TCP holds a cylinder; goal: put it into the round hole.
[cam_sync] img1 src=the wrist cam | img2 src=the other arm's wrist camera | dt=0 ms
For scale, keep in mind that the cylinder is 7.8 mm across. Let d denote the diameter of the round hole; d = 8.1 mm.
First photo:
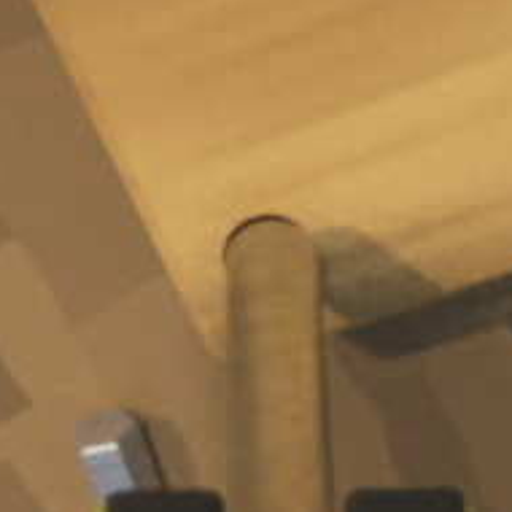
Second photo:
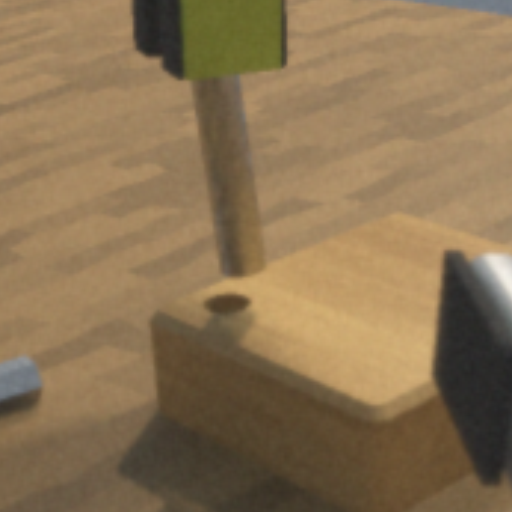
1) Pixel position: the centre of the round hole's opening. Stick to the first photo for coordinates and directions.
[268, 255]

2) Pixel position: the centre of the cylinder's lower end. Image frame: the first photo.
[272, 260]

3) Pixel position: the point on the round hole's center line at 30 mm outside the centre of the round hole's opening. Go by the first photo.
[275, 478]

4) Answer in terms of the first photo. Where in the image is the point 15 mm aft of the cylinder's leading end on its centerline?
[276, 379]

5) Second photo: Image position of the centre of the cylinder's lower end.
[243, 267]

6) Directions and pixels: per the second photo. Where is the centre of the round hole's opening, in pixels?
[227, 303]

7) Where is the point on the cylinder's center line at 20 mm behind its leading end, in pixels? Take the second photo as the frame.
[226, 153]

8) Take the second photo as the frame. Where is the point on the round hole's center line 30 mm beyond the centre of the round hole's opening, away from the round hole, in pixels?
[213, 129]

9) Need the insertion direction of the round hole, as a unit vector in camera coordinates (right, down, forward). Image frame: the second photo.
[0.11, 0.90, 0.42]

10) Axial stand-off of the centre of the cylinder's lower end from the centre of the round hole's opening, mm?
5.8 mm

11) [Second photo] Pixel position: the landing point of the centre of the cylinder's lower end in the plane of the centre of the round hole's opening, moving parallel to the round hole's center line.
[245, 300]

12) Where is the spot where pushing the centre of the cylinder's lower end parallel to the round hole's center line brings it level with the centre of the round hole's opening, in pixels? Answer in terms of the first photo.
[271, 223]

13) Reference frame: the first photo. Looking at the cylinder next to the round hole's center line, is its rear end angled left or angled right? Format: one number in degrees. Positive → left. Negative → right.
0

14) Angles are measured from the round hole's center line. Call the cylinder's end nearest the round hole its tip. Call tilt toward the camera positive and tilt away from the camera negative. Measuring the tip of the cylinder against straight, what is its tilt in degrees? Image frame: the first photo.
+4°

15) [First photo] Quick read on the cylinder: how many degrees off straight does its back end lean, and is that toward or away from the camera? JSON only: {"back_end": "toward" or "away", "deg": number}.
{"back_end": "away", "deg": 4}

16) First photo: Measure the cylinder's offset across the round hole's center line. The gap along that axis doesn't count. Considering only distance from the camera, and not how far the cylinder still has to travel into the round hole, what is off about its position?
It is too close to the camera

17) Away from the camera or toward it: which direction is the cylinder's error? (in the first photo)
Toward the camera.

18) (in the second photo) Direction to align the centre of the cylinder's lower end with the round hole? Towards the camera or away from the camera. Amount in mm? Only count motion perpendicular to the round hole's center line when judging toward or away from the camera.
0.8 mm towards

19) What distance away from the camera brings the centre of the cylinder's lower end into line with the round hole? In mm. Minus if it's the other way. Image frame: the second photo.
-0.8
